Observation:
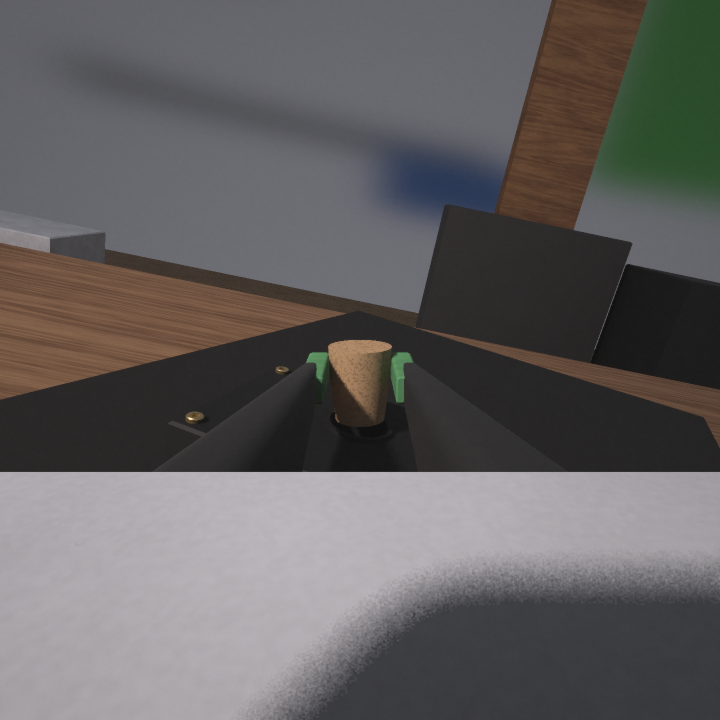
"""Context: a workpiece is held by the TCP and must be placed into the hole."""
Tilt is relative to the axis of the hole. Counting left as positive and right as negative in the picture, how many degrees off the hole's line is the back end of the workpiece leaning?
11.5°
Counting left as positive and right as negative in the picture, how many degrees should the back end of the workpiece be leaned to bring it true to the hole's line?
-11.5°
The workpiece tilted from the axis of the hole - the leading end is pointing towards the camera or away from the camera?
towards
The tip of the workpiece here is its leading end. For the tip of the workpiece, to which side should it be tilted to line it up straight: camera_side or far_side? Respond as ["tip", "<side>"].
["tip", "far_side"]
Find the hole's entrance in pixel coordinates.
(359, 422)
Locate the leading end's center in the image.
(359, 417)
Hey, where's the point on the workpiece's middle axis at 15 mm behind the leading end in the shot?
(359, 375)
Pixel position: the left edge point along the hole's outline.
(330, 416)
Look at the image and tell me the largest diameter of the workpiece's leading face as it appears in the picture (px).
49
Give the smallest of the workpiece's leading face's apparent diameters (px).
17
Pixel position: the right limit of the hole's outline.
(388, 429)
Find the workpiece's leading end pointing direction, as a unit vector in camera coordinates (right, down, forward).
[0.00, 0.97, 0.24]
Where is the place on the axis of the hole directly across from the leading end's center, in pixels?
(360, 417)
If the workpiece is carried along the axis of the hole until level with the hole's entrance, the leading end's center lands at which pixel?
(358, 422)
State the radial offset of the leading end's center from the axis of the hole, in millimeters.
0.2
